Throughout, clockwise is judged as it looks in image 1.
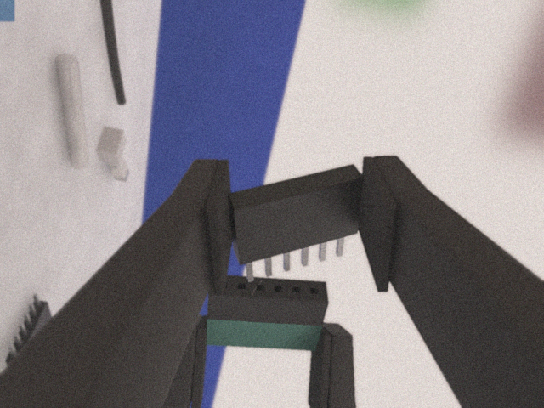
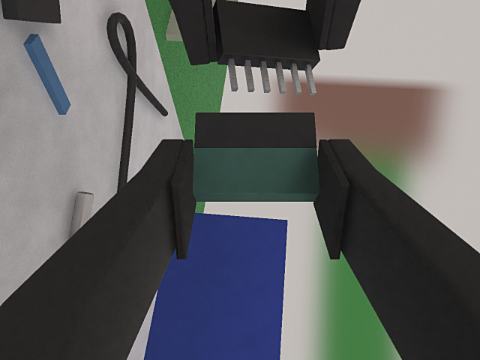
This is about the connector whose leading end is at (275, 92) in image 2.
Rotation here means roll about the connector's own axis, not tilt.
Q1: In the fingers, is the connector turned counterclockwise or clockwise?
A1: Counterclockwise

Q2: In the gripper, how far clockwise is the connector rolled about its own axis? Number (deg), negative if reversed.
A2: -19

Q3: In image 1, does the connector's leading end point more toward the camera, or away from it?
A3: Away
